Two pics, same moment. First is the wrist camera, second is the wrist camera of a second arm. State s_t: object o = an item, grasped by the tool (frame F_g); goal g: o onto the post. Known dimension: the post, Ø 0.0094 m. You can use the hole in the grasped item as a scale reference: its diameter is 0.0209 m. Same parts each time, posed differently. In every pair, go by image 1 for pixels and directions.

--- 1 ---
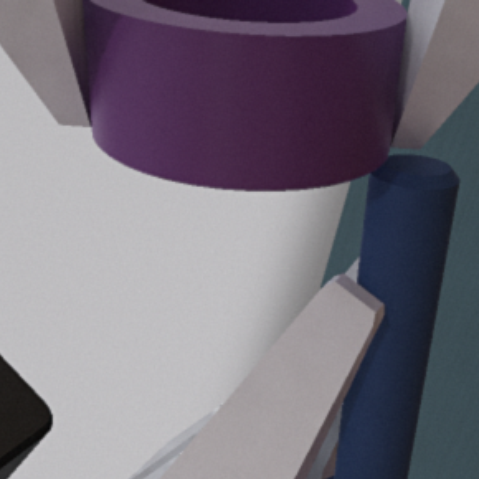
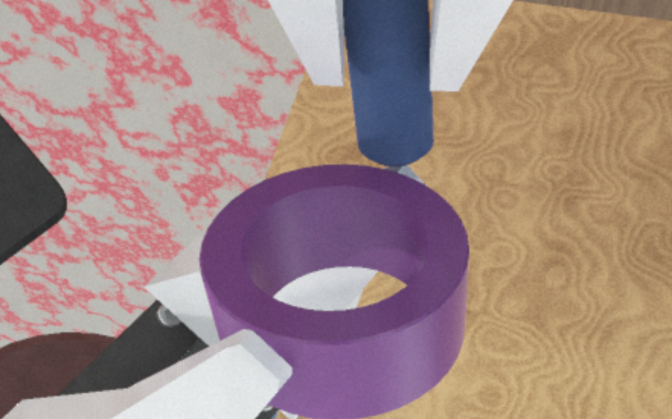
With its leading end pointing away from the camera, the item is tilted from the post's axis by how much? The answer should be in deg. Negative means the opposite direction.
+2.5

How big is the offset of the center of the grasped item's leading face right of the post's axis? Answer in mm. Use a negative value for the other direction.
-18.0

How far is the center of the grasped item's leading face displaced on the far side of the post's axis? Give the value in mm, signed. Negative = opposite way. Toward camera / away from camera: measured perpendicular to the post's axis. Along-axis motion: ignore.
+0.6
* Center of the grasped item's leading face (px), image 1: (242,138)
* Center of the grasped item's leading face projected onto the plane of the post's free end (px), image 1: (242,146)

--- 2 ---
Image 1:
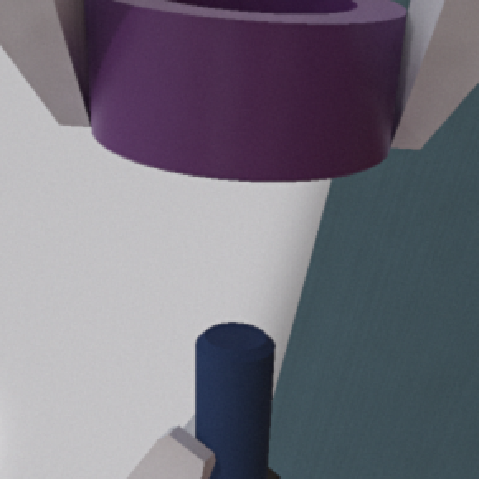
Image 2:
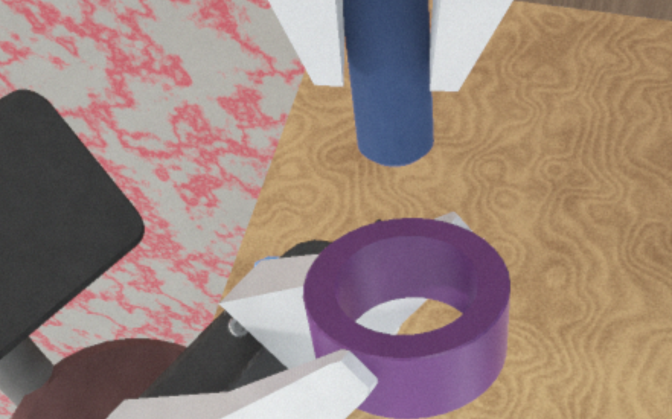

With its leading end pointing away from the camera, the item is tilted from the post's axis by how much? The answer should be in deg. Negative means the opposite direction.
0.0

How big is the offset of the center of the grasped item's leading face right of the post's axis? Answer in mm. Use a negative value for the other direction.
0.0

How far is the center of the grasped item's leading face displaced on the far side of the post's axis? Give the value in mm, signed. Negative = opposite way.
0.0
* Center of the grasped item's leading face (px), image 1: (242,138)
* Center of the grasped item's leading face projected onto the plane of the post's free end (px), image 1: (235,335)

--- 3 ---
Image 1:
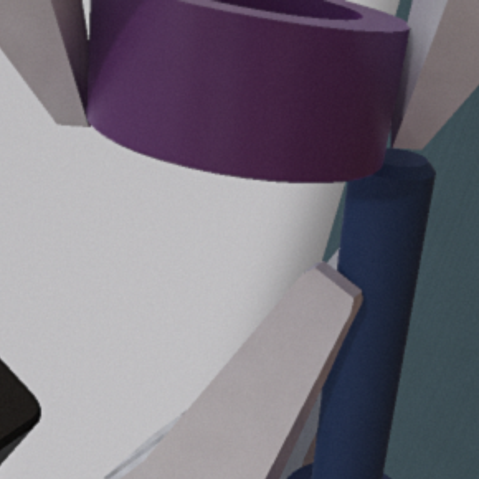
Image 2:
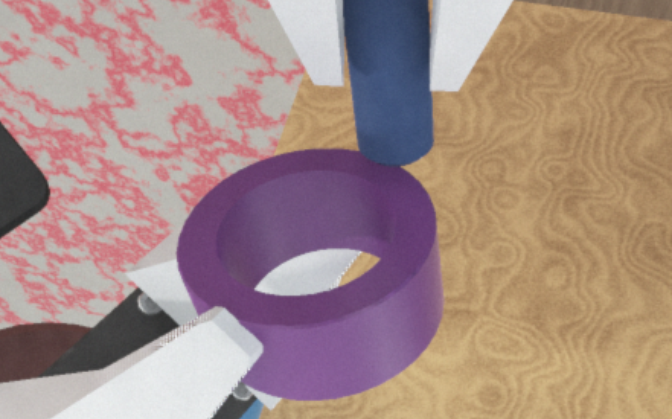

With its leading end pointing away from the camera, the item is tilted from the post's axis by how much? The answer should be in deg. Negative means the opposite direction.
-1.3

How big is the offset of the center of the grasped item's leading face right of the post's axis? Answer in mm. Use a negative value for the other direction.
-16.5

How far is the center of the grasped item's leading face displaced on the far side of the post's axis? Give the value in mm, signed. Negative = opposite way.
-3.9
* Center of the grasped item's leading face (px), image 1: (238,137)
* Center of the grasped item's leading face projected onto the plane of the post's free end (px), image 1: (237,149)

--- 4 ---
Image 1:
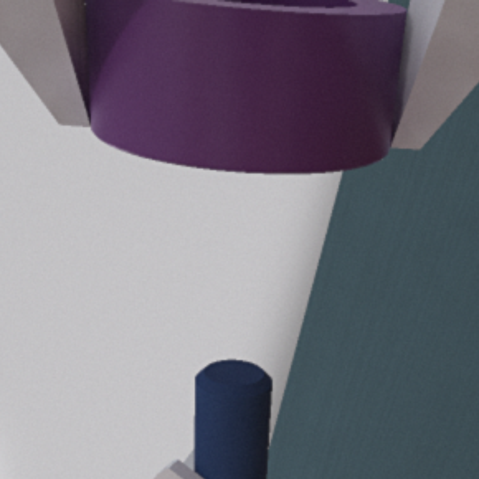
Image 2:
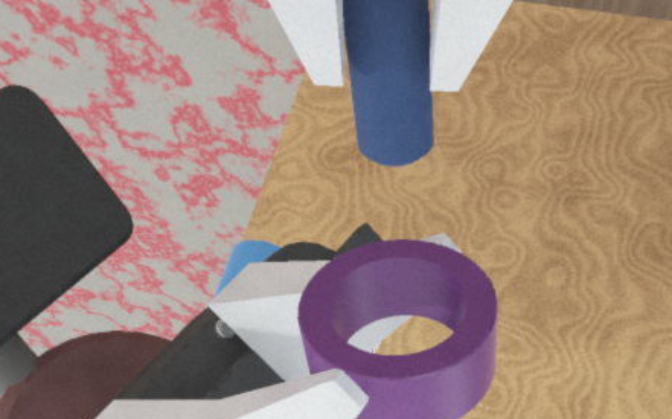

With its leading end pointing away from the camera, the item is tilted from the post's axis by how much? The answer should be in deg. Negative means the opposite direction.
0.0

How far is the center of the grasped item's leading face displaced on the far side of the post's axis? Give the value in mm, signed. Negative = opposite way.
-1.9
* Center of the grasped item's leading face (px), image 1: (242,137)
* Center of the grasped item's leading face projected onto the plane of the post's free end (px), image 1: (234,379)
